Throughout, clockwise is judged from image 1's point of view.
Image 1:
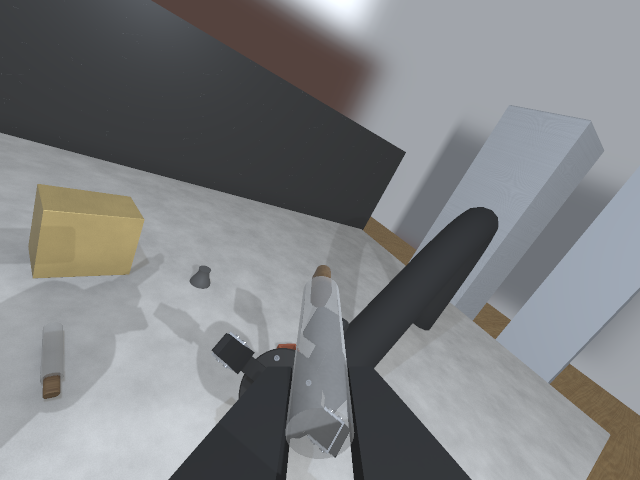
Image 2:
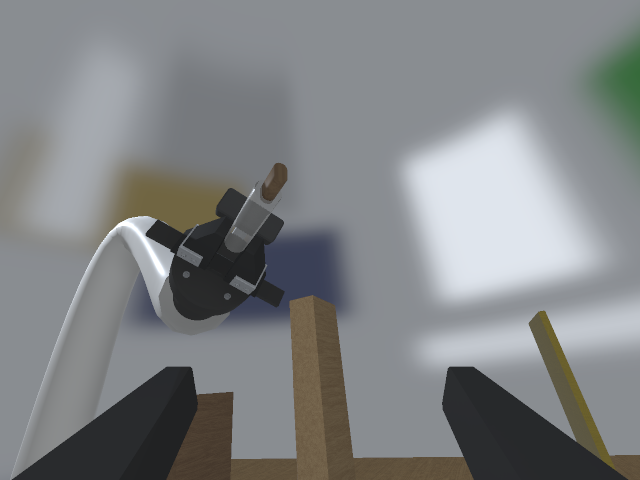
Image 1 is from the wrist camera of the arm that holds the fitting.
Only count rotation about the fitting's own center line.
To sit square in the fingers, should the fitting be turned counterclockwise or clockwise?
Counterclockwise
